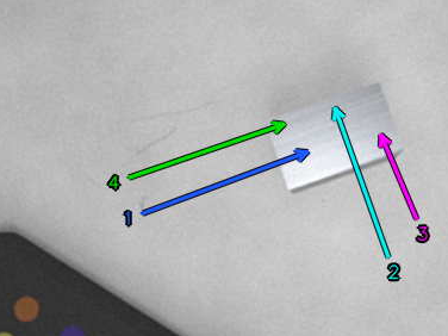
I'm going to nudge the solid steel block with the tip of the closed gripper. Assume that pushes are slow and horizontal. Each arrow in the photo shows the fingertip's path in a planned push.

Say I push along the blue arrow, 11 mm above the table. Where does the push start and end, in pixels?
From (143, 213) to (306, 152)

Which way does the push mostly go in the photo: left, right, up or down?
right

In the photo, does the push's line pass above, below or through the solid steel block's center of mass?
Through it

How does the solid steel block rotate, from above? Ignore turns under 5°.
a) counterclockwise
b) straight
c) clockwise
b
